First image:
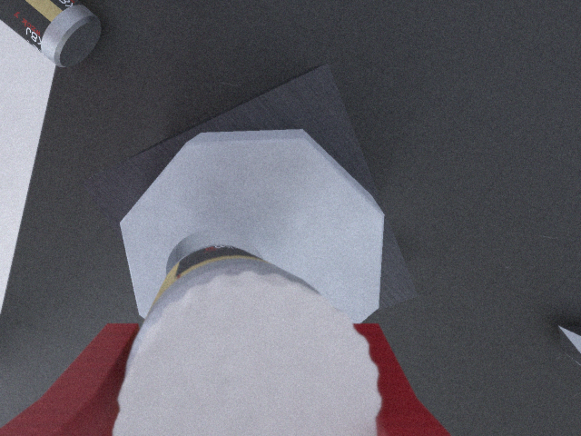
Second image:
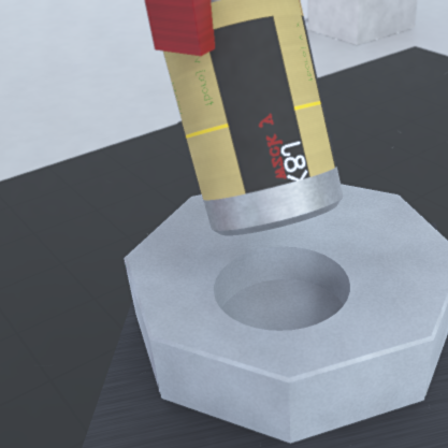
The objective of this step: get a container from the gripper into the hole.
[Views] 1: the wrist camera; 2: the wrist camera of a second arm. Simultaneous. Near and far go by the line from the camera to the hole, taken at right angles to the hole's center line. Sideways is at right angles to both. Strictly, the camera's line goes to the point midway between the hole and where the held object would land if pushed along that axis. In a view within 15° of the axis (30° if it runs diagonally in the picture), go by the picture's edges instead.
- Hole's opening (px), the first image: [217, 276]
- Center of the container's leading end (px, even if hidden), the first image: [217, 299]
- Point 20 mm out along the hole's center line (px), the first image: [206, 305]
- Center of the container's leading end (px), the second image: [278, 218]
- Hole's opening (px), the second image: [281, 285]
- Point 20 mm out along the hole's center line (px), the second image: [280, 228]
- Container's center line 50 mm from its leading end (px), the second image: [234, 38]
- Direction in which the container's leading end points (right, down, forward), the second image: [0.24, 0.94, 0.23]
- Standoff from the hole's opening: 20.5 mm
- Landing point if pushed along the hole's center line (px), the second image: [280, 275]
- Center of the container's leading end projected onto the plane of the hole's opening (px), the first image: [227, 271]
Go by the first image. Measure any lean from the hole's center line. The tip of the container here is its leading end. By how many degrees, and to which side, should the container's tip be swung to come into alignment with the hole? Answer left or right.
7 degrees, right
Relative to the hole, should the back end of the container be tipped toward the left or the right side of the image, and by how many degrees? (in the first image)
Toward the left side, 7 degrees
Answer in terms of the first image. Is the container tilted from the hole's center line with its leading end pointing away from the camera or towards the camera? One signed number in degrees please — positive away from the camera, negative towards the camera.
26
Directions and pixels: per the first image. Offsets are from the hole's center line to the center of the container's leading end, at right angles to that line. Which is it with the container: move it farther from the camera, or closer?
Move it farther from the camera, 3.9 mm.
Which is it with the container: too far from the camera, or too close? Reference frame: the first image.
Too close to the camera, 3.9 mm.
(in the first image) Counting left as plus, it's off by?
-3.0 mm
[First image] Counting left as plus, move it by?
3.0 mm
